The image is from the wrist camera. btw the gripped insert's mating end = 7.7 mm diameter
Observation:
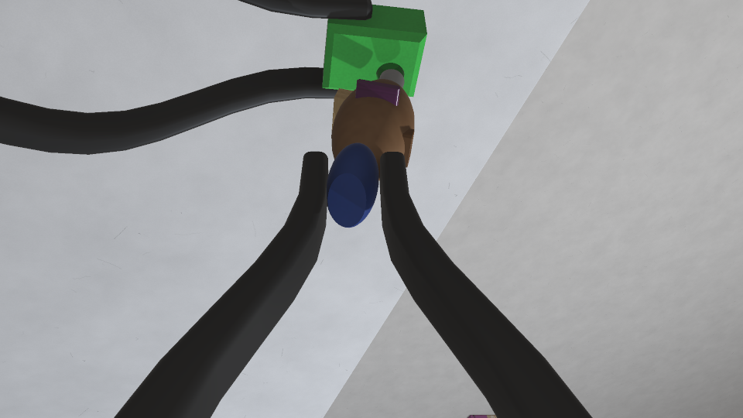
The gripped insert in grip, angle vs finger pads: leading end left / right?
Right
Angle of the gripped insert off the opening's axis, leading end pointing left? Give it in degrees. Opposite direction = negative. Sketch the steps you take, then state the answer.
Leading end at (392, 80)
50 mm back along its center line: (358, 170)
If it were straight, that would be at (400, 195)
The difference has a component of 39.3 px left
At about 4.05 px/mm, that's 39.3 / 4.05 = 9.7 mm
Its back end leans asin(9.7 / 50) = 11° that way, so its leading end points right
=> -11
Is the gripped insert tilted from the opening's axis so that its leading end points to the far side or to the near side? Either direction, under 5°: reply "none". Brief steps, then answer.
Leading end at (392, 80)
50 mm back along its center line: (358, 170)
If it were straight, that would be at (400, 195)
The difference has a component of 24.0 px to the near side
At about 2.94 px/mm, that's 24.0 / 2.94 = 8.2 mm
Its back end leans asin(8.2 / 50) = 9° that way, so its leading end points to the far side
=> Far side
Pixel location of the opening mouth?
(390, 74)
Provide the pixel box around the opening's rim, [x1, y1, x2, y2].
[375, 62, 404, 86]
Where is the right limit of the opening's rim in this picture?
(404, 73)
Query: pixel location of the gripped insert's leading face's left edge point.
(379, 80)
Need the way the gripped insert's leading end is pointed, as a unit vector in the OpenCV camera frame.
[0.19, -0.59, 0.78]
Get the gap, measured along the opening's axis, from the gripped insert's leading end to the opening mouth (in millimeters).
4.1
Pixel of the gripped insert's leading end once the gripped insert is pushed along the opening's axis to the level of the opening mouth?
(391, 72)
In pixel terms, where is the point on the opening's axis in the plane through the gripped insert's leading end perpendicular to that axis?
(390, 82)
